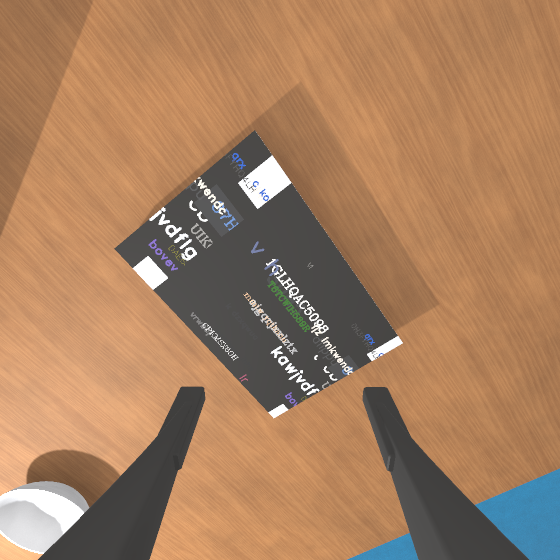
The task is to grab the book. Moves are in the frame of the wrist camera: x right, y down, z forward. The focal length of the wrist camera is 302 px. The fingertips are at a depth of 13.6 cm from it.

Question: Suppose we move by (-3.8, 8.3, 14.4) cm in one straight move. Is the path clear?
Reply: Yes.

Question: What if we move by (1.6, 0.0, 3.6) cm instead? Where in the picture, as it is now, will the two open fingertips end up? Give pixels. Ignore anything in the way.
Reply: (248, 369) and (373, 370)

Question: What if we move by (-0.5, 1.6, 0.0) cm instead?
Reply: (194, 429) and (351, 430)

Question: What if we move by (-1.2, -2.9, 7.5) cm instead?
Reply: (214, 312) and (315, 312)

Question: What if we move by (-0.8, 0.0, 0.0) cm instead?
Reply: (187, 393) and (345, 393)
